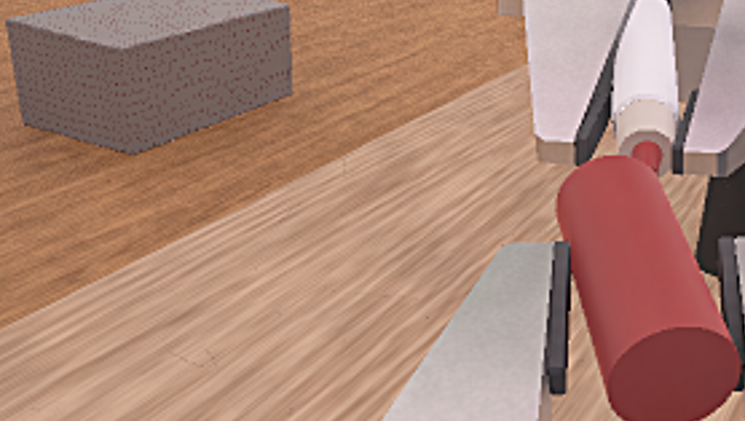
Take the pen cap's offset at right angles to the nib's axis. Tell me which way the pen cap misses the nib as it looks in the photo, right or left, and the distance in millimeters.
Left, 5.4 millimeters
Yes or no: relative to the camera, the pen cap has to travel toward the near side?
No
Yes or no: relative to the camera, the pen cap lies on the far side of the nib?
No
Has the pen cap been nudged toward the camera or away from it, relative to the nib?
Toward it
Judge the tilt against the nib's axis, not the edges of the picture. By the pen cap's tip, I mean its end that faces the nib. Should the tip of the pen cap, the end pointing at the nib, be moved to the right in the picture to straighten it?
Yes
